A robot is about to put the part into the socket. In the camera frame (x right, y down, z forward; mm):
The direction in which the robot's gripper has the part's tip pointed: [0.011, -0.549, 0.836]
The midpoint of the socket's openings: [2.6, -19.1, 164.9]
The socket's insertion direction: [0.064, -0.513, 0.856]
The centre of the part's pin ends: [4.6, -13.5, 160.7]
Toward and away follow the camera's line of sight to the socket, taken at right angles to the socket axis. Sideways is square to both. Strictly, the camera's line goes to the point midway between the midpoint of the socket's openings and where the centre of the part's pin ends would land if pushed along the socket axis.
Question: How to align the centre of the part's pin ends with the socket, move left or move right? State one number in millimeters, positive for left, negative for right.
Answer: +3
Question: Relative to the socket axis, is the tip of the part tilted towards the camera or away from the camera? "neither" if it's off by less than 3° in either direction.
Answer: neither
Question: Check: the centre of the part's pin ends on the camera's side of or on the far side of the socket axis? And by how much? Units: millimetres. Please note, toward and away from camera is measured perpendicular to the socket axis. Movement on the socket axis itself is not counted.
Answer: Far side, 2 mm
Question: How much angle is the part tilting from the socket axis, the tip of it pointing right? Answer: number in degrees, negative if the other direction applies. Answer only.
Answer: -3
